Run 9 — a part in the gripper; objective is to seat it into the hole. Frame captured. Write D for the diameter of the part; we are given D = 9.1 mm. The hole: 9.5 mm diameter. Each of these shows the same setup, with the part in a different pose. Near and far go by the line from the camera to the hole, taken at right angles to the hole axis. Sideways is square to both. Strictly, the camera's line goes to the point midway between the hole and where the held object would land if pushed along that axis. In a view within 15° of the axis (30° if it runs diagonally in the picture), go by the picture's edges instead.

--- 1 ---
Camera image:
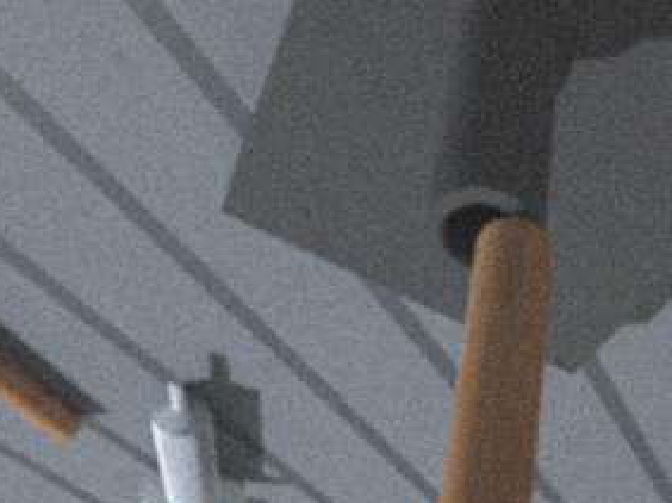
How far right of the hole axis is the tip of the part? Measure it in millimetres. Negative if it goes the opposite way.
3.9
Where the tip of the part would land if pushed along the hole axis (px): [516, 240]

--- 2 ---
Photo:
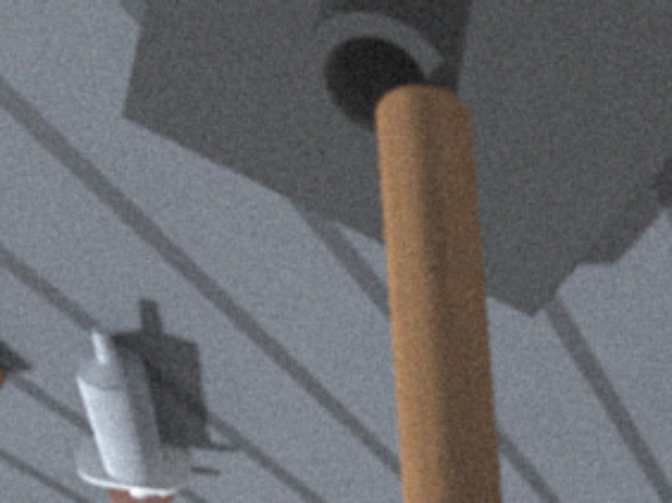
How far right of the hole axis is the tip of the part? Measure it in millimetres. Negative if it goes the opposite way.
4.6
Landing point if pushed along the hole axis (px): [427, 101]

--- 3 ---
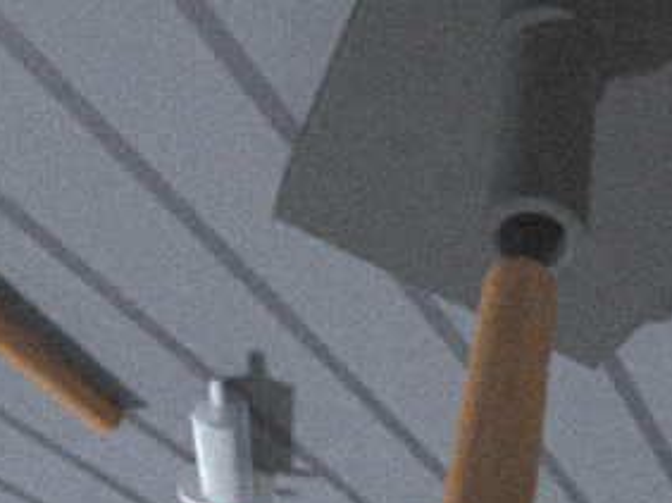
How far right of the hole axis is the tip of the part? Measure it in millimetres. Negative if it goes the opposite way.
-1.1
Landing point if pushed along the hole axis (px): [526, 228]

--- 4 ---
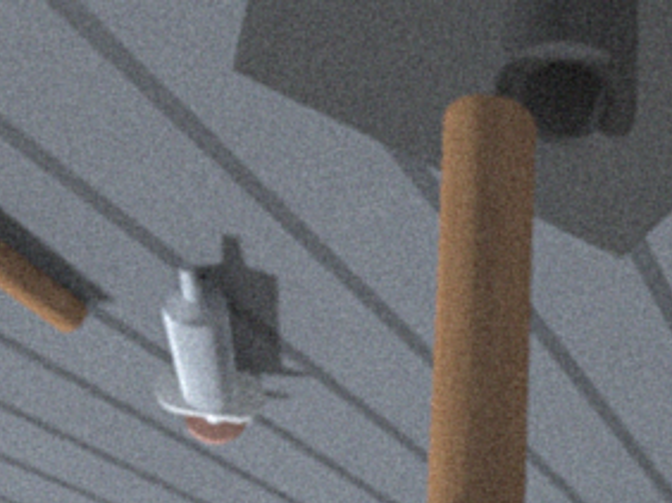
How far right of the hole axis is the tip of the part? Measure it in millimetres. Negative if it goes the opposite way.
-7.5
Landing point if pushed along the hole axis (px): [492, 100]
